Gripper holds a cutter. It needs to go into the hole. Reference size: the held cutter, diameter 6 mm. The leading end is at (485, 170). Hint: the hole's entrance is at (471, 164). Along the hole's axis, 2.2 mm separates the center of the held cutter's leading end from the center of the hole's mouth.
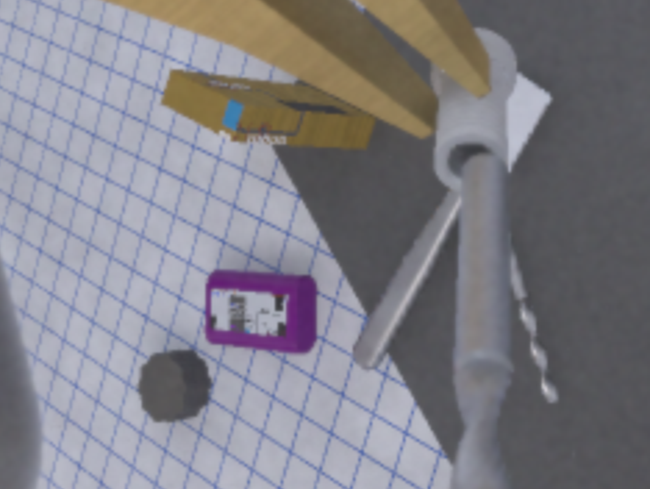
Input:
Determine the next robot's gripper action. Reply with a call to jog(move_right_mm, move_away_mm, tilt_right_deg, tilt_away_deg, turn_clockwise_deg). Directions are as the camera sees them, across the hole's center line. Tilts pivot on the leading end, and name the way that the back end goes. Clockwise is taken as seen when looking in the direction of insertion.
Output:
jog(-1.9, 0.7, 0, 0, 0)
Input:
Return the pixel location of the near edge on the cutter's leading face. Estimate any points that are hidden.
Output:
(485, 155)
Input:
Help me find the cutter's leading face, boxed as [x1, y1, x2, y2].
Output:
[466, 155, 504, 185]
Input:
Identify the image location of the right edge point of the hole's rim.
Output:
(494, 164)
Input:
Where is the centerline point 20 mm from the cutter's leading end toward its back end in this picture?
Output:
(484, 276)
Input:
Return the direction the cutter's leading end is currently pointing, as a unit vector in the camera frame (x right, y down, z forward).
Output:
[0.02, -0.54, 0.84]
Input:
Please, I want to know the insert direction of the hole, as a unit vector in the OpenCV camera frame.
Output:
[0.02, -0.54, 0.84]
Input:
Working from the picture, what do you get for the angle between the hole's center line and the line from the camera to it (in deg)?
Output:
36.0
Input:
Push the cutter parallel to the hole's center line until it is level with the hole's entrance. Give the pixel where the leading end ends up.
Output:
(485, 159)
